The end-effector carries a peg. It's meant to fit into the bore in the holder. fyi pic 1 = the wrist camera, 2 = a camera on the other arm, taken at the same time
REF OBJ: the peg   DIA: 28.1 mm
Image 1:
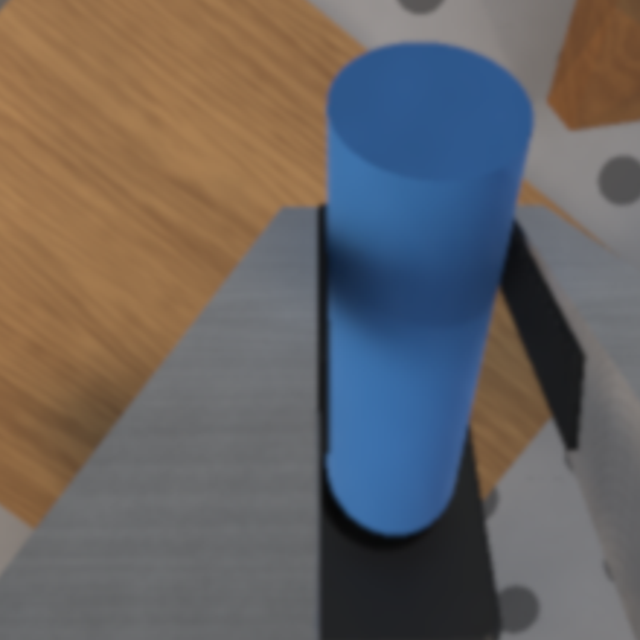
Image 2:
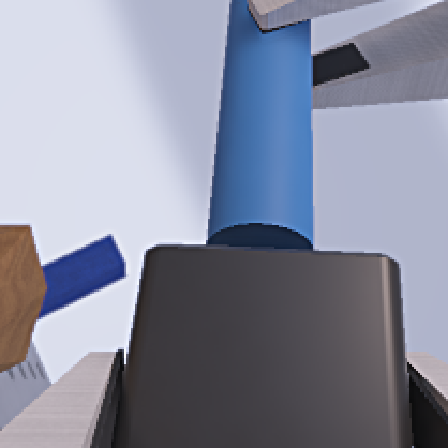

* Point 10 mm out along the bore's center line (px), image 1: [381, 453]
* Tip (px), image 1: [391, 462]
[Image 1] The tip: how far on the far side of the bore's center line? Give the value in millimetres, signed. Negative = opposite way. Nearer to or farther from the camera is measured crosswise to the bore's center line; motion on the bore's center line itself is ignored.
-1.7
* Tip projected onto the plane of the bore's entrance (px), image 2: [256, 288]
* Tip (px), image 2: [259, 251]
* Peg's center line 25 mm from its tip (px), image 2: [262, 173]
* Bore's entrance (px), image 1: [381, 473]
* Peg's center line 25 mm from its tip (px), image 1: [397, 404]
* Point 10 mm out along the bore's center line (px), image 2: [251, 249]
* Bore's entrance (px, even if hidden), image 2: [248, 284]
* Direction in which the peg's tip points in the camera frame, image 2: [-0.10, 0.85, -0.51]
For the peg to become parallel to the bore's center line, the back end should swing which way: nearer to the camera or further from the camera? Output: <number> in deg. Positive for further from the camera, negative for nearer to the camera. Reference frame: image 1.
-1
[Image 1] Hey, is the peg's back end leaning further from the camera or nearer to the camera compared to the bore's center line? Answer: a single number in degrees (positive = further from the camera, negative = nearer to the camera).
1
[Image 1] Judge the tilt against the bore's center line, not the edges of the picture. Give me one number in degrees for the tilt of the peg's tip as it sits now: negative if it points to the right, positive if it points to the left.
+2°
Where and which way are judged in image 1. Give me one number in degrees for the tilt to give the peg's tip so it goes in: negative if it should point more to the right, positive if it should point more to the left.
-2°
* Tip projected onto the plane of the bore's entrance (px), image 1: [390, 482]
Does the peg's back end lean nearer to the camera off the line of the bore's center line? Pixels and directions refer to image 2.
No
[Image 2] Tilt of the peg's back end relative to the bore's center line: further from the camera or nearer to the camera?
Further
